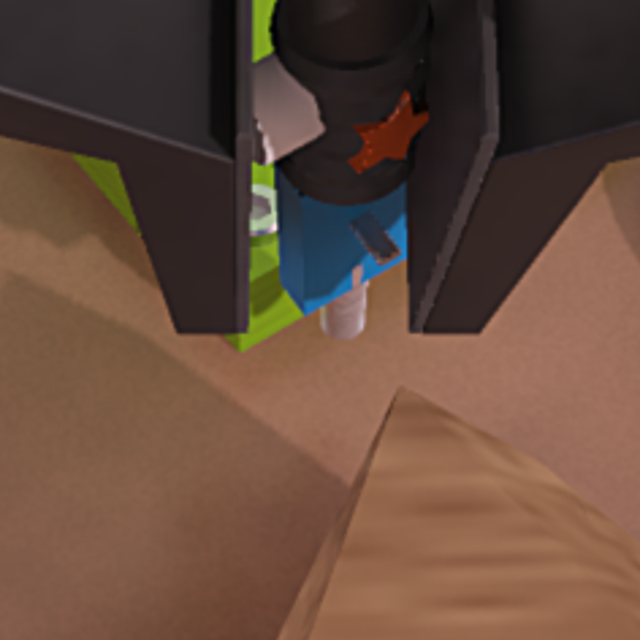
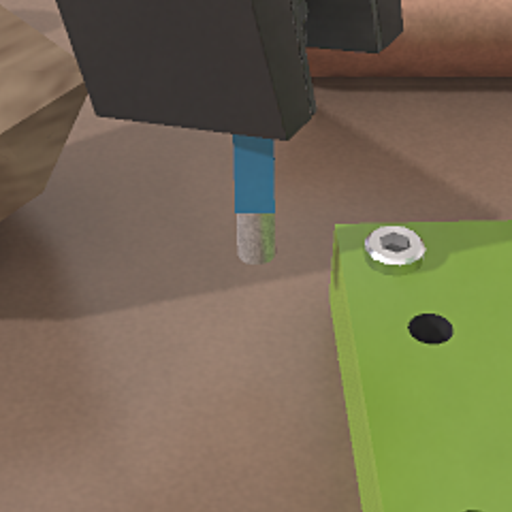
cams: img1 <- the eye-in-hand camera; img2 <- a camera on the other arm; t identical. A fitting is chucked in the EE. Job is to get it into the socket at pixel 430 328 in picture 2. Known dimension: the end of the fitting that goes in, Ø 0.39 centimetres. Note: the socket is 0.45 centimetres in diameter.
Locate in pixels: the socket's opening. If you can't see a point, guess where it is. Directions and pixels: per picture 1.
(333, 154)
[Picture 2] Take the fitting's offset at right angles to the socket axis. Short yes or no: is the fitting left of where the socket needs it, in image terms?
Yes
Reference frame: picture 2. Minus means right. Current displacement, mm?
17.9 mm
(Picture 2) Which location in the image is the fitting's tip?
(256, 254)
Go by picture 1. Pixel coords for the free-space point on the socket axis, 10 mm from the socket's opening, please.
(342, 72)
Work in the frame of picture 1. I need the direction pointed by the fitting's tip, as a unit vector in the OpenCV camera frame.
[0.07, 0.32, 0.94]
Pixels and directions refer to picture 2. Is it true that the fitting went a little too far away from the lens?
Yes
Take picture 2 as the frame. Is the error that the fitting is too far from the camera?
Yes
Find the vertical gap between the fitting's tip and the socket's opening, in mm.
0.3
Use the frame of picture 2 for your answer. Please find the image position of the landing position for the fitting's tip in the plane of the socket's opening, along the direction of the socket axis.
(256, 257)
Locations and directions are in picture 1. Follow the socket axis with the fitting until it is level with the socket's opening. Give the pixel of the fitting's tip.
(342, 324)
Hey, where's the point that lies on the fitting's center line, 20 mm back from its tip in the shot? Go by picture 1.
(346, 180)
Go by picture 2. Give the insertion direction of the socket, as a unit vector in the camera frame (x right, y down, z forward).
[-0.04, 0.74, 0.67]
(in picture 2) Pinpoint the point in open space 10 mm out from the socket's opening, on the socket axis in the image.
(442, 250)
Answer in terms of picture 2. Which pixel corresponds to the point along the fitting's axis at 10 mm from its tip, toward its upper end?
(255, 169)
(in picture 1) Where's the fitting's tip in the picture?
(342, 322)
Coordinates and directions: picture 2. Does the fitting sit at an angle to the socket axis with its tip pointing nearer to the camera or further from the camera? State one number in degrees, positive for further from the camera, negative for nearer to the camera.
-6.1
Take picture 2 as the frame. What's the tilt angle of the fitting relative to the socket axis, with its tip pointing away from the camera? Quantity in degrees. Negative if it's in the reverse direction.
-6.1
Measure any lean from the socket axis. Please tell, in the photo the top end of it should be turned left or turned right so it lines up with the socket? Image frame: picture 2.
right
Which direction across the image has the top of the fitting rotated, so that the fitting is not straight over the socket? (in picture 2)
Left
